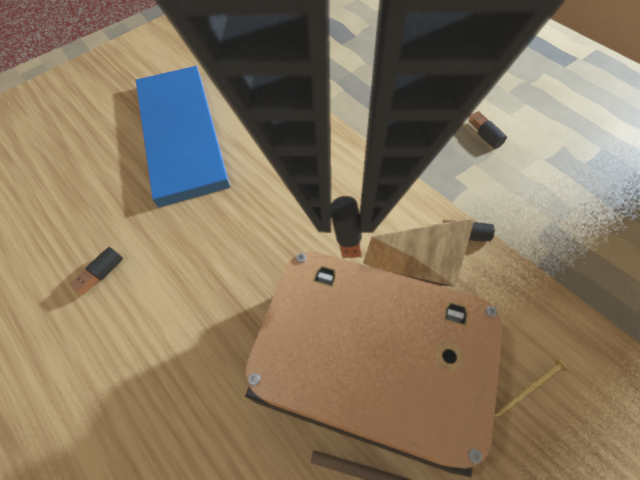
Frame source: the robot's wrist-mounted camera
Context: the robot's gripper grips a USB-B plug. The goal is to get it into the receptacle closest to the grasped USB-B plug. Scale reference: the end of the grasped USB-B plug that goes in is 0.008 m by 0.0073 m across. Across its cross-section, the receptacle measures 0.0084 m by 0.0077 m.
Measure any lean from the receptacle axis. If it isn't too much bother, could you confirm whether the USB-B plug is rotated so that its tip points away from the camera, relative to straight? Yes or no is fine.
No

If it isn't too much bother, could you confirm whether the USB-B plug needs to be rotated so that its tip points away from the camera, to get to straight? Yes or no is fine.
Yes

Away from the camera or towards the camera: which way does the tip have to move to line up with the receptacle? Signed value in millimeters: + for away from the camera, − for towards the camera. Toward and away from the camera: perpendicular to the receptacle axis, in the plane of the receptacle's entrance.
-3.5

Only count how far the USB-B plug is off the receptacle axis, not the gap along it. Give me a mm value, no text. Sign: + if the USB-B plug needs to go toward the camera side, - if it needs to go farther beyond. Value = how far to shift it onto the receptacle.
3.5

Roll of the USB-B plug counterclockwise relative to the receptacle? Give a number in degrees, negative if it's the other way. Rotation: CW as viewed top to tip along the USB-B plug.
+16

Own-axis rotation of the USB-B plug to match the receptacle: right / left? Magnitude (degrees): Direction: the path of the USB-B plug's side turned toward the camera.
16° left

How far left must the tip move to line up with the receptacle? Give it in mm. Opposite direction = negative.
+11.1

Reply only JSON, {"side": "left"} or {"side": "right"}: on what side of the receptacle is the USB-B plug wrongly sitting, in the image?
{"side": "right"}

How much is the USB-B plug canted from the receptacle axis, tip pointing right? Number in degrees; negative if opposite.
+8

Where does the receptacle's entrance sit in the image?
(325, 275)

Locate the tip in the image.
(351, 250)

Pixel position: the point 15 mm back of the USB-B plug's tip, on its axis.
(348, 230)

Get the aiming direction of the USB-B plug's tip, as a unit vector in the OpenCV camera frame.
[0.15, 0.53, 0.84]

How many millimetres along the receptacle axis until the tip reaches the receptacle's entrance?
19.0 mm
